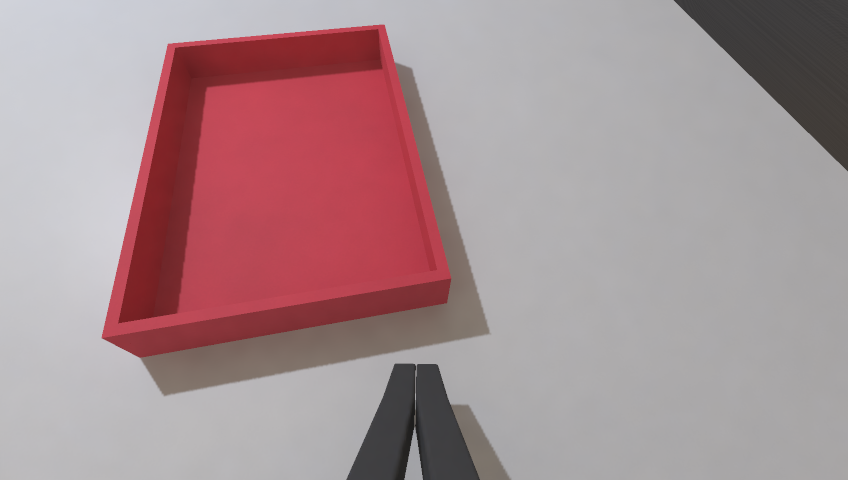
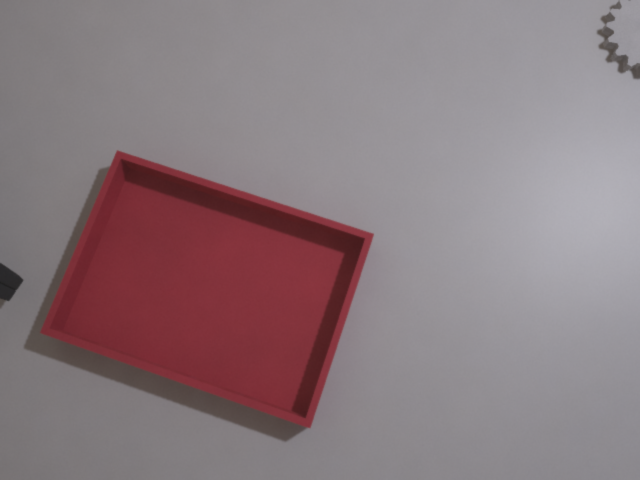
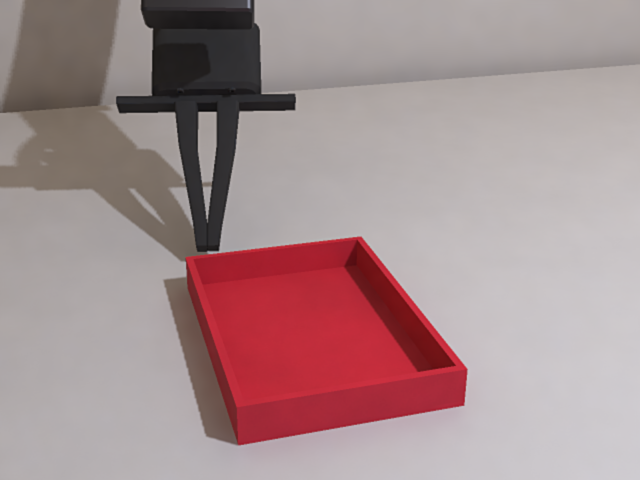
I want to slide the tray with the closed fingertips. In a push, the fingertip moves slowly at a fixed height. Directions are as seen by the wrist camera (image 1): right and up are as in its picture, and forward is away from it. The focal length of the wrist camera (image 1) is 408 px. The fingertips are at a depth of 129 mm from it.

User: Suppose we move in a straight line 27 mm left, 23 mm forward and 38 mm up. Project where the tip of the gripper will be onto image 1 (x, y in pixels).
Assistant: [344, 256]

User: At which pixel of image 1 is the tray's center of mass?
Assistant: [290, 162]

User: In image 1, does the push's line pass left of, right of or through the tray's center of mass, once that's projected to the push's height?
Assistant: Through it

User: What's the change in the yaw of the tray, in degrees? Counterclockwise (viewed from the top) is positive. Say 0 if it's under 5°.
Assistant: 0

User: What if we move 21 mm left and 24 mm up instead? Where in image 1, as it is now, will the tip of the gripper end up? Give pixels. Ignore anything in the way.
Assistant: [348, 304]
